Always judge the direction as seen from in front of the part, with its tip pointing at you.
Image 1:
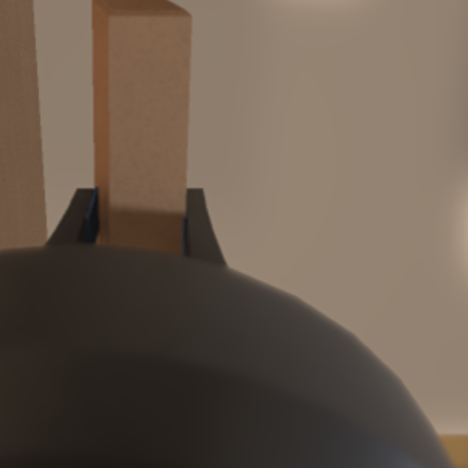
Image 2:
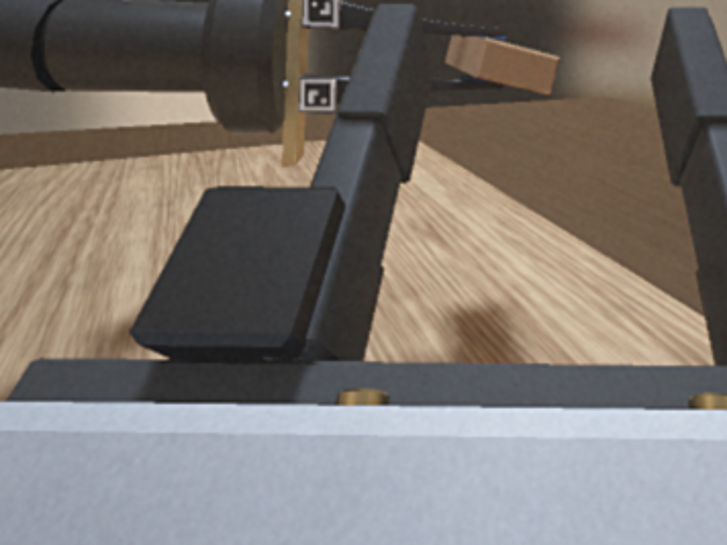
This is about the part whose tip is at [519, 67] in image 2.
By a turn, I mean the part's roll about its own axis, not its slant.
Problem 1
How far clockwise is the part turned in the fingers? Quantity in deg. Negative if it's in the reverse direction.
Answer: 12.0
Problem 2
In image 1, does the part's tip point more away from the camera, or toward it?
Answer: Away
